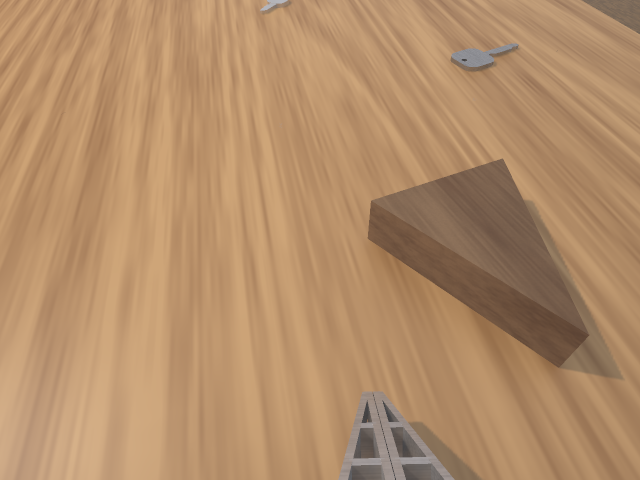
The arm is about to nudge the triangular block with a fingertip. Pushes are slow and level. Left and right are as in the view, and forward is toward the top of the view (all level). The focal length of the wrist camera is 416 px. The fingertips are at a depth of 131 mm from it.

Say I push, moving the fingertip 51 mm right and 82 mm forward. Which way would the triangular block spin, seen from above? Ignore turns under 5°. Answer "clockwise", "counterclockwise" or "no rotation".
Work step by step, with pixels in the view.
The push goes from (372, 399) to (472, 212).
In the view, it goes mostly up.
The center of mass is at (471, 239). Projected to the push's height, it's at (473, 234).
The push's line passes left of the center of mass.
Pushing up, left of the center of mass, turns it clockwise.
Answer: clockwise
